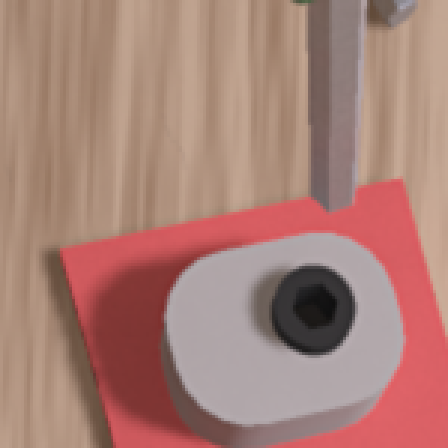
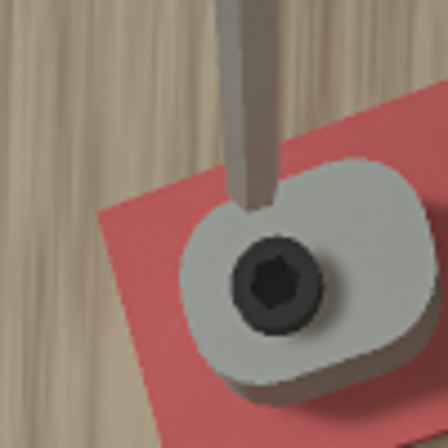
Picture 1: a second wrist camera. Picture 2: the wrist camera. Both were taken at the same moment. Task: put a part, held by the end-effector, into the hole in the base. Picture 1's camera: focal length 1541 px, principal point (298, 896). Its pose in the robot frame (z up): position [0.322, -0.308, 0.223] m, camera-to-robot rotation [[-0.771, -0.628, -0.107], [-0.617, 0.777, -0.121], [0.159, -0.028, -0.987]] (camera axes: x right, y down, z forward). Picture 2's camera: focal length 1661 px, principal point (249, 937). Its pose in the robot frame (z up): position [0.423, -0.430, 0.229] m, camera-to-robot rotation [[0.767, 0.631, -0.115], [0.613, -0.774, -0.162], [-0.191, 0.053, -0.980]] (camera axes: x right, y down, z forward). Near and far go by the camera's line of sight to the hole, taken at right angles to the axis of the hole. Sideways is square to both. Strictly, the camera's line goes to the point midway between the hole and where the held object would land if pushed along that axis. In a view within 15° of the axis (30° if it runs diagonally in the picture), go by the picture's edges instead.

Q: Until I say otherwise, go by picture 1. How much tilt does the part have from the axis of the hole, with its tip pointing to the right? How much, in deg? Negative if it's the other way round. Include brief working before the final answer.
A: Tip at (333, 189)
30 mm back along its center line: (335, 52)
If it were straight, that would be at (389, 41)
The difference has a component of 46.5 px to the left
At about 10.46 px/mm, that's 46.5 / 10.46 = 4.4 mm
Its top leans asin(4.4 / 30) = 8° that way, so its tip points to the right
Final answer: 8
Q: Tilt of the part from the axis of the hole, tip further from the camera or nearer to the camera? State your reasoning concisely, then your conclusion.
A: Tip at (333, 189)
30 mm back along its center line: (335, 52)
If it were straight, that would be at (389, 41)
The difference has a component of 29.9 px nearer to the camera
At about 9.8 px/mm, that's 29.9 / 9.8 = 3.1 mm
Its top leans asin(3.1 / 30) = 6° that way, so its tip points further from the camera
Final answer: Further
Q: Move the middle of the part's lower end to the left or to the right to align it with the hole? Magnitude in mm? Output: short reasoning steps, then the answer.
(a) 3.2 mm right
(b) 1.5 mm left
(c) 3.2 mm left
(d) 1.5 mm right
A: Tip at (333, 189), hole at (315, 305)
Gap along the axis ≈ 31.5 mm
Pushed straight in, it lands at (291, 300)
Its miss has a component of 23.8 px to the left
Scale that way ≈ 7.39 px/mm
Offset = 23.8 / 7.39 = 3.2 mm
Final answer: a
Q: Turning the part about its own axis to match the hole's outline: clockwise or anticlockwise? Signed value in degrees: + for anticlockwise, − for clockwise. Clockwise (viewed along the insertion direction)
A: -2
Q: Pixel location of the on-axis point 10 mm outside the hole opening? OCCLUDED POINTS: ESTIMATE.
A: (328, 274)
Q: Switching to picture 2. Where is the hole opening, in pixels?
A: (274, 282)
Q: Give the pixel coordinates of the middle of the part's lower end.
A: (253, 188)
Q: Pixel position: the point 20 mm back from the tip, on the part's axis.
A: (250, 96)
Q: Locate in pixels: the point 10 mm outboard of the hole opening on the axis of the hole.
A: (260, 254)
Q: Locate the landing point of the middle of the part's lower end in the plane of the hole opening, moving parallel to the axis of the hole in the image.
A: (300, 284)
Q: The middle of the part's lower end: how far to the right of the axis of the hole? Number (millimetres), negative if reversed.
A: 2.7
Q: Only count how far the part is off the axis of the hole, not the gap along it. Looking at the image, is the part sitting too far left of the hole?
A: No
